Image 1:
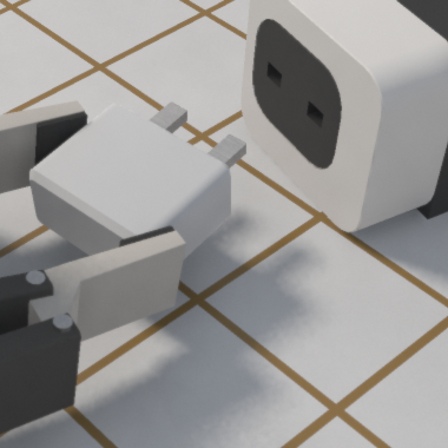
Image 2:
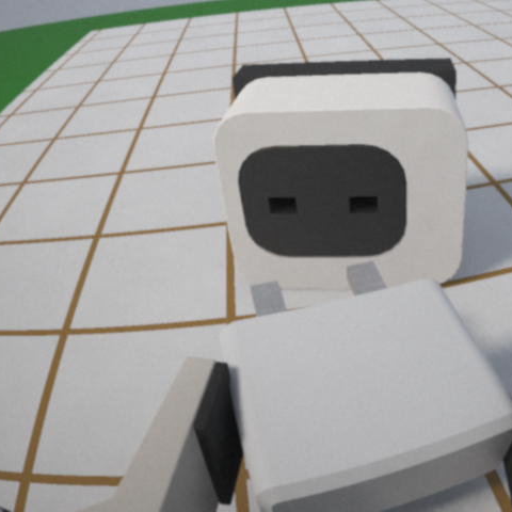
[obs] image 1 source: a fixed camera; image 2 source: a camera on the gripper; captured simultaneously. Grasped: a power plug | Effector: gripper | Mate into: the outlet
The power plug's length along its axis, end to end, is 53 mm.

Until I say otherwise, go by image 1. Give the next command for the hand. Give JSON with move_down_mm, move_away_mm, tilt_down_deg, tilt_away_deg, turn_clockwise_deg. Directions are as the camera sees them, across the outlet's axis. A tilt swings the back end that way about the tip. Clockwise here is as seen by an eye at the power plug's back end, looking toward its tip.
{"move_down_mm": -0.9, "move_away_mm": -0.5, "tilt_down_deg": -19, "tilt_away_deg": 10, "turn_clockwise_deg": -2}
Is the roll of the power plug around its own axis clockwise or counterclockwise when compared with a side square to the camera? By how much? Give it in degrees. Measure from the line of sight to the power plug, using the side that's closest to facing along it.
counterclockwise, 33.5 degrees
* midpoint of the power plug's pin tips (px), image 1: (209, 126)
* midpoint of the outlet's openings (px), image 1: (294, 94)
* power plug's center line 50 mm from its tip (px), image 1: (92, 227)
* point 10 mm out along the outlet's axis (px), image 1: (265, 103)
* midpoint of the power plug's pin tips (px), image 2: (312, 278)
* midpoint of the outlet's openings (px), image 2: (322, 205)
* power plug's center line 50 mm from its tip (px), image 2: (393, 475)
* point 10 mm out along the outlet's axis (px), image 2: (319, 226)
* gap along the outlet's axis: 29.5 mm
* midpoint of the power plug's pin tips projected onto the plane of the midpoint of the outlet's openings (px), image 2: (324, 208)
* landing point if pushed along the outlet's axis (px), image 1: (294, 97)
